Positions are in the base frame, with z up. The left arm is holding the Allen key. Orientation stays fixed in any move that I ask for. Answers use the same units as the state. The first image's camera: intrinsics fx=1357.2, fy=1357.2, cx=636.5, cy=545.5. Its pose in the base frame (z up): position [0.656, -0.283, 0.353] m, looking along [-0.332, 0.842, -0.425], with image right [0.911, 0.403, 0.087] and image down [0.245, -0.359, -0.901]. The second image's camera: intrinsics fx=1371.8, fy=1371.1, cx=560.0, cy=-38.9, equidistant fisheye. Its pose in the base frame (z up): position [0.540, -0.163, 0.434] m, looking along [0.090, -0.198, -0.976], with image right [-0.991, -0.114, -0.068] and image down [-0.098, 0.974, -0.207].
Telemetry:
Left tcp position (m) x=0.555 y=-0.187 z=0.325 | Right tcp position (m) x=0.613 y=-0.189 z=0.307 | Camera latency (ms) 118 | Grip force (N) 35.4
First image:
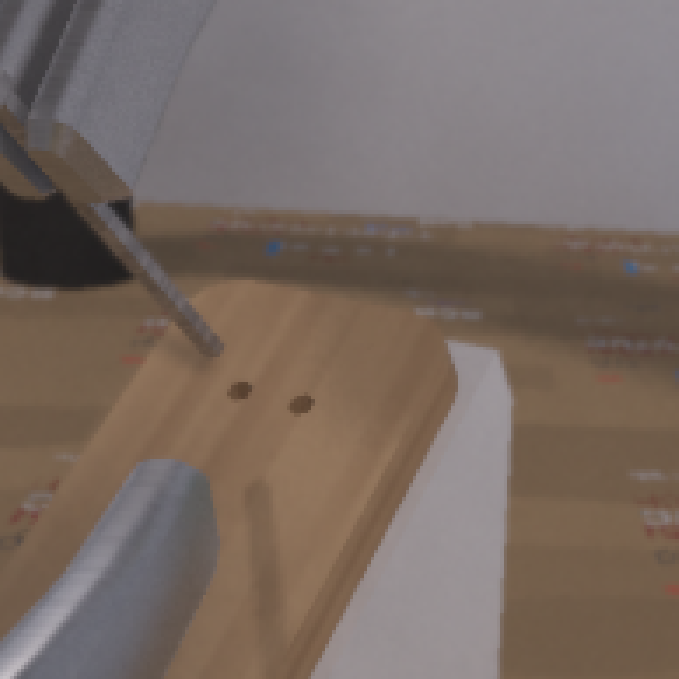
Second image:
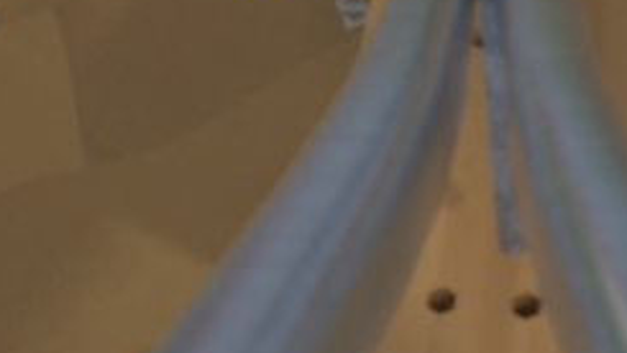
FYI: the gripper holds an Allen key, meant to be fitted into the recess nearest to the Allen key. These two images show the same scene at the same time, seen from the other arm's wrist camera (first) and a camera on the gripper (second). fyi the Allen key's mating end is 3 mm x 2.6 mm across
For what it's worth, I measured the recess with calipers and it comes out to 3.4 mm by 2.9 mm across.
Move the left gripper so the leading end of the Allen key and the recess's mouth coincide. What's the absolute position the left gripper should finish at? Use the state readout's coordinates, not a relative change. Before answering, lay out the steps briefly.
Now at x=0.555 y=-0.187 z=0.325
Move by x=-0.001 y=0.006 z=-0.007
x: 0.555 - 0.001 = 0.554
y: -0.187 + 0.006 = -0.181
z: 0.325 - 0.007 = 0.318
Answer: x=0.554 y=-0.181 z=0.318
